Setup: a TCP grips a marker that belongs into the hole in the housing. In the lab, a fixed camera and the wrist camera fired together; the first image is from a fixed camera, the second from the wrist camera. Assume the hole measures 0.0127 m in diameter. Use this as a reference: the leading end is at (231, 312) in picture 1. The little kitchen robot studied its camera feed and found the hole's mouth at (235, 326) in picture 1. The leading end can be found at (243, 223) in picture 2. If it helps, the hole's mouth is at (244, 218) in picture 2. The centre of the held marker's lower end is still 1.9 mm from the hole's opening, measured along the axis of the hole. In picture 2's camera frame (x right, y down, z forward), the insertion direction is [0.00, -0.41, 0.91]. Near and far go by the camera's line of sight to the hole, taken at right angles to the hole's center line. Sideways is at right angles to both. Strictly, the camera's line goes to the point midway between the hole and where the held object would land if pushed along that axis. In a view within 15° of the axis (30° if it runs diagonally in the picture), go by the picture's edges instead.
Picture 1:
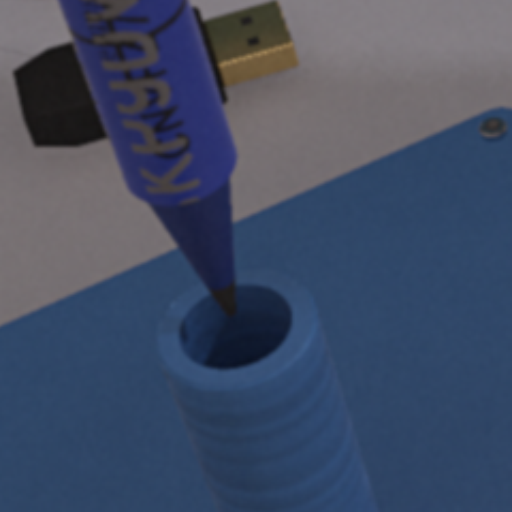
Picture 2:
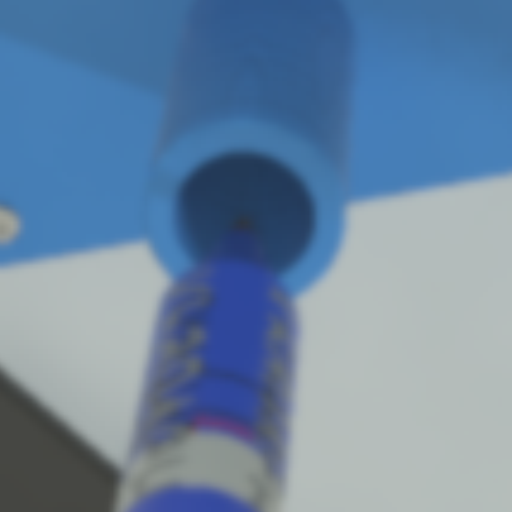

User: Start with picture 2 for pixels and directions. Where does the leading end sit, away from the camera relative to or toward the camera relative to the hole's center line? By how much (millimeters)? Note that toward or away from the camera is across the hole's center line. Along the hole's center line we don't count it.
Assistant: Toward, 0.3 mm
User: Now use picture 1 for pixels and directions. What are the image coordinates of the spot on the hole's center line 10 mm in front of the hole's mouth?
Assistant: (214, 263)
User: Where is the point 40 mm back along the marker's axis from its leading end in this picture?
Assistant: (135, 33)
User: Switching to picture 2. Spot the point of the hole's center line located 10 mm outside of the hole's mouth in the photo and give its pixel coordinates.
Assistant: (237, 262)
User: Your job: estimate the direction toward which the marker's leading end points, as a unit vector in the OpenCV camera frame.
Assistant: [0.00, -0.41, 0.91]
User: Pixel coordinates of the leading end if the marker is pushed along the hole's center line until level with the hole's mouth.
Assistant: (244, 215)
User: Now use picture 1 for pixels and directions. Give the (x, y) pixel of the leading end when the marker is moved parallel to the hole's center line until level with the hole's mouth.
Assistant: (235, 324)
